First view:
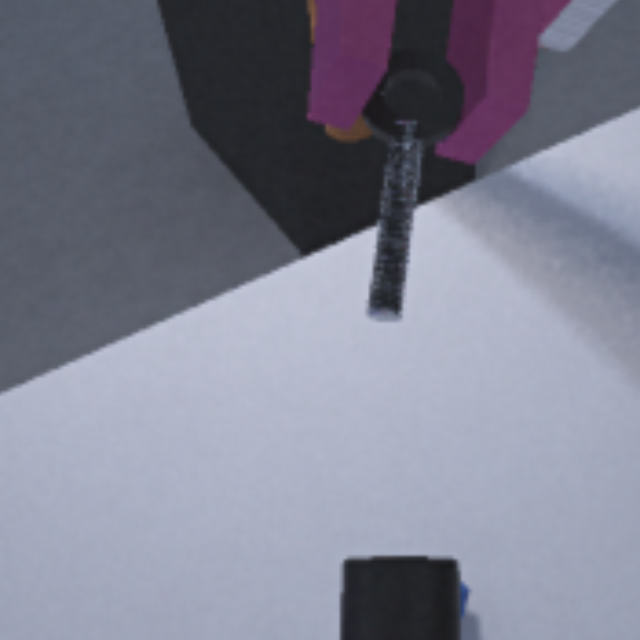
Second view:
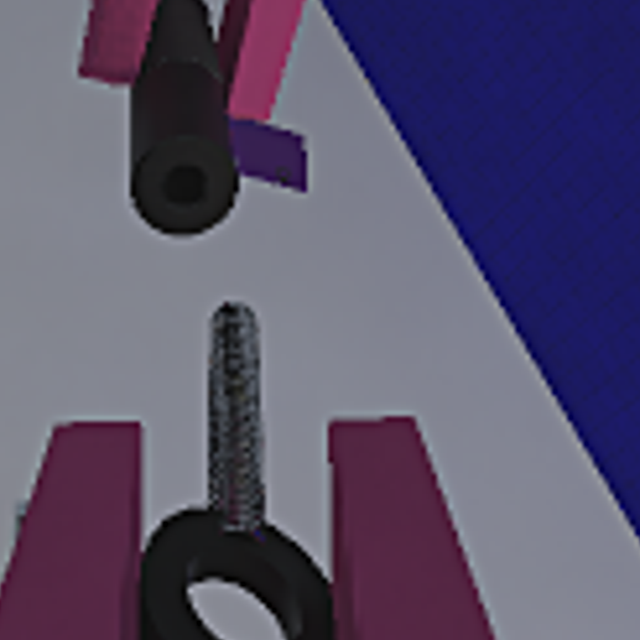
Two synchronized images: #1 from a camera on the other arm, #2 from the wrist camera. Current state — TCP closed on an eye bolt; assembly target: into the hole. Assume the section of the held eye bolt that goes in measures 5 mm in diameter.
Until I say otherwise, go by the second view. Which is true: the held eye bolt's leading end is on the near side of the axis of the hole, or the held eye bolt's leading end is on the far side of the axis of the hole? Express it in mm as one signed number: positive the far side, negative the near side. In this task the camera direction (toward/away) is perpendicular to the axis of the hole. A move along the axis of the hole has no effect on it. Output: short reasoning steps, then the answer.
The second view: tip at (233, 322), hole at (185, 188)
The first view: tip at (383, 317), hole at (400, 559)
Let g be the gap along the axis, d the offset away from the second view's camera, and s the offset to the right in the second view
s ≈ 3.9 mm
In the second view it looks 13.3 mm out along the axis: 0.53 g + 0.85 d - 0.02 s = 13.3
In the first view it looks 29.5 mm out along the axis: 1.0 g - 0.05 d + 0.02 s = 29.5
Solving: g = 29.3 mm, d = -2.5 mm
Answer: -2.5
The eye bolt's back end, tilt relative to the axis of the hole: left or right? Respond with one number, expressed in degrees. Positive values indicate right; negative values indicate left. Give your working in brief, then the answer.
Tip at (233, 322)
30 mm back along its center line: (236, 564)
If it were straight, that would be at (270, 589)
The difference has a component of 30.8 px left
At about 12.84 px/mm, that's 30.8 / 12.84 = 2.4 mm
Its back end leans asin(2.4 / 30) = 5° that way, so its tip points right
Answer: -5
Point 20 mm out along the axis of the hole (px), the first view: (401, 394)
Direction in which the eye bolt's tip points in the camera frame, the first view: [-0.11, 0.90, -0.42]
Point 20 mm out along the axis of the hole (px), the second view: (194, 291)
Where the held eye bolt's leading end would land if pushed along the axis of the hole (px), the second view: (212, 165)
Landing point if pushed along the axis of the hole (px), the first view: (380, 557)
